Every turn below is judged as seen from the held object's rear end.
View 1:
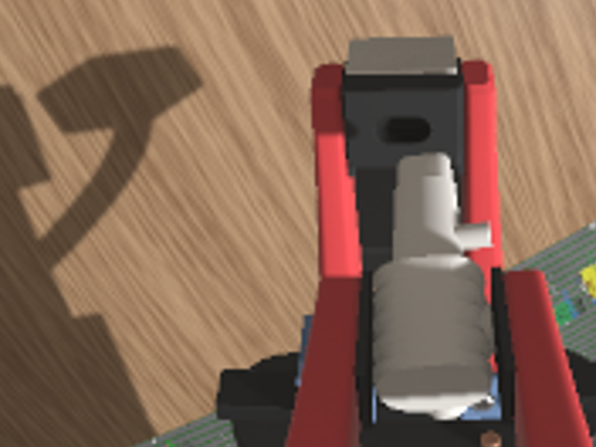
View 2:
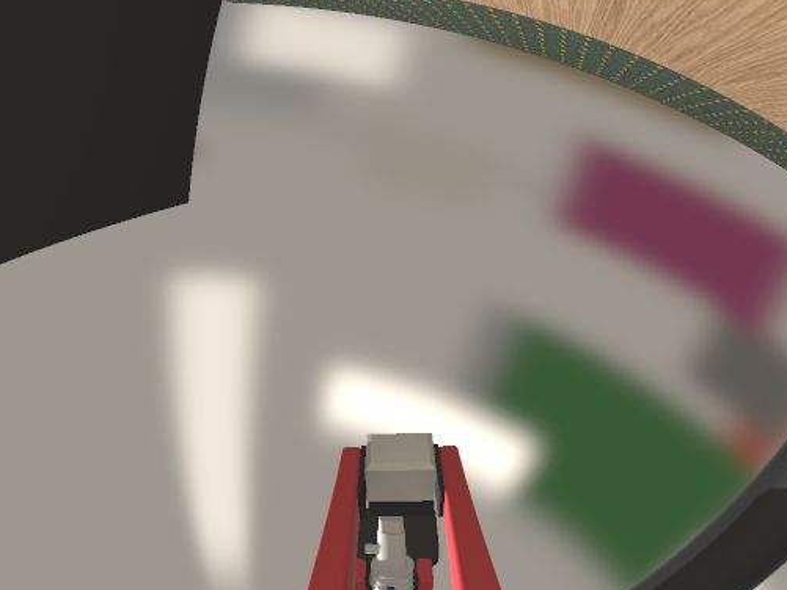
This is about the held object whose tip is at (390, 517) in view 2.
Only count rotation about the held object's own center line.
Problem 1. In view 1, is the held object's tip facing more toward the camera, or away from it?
away
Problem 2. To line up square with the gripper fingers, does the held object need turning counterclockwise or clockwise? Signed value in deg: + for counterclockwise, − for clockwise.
-7
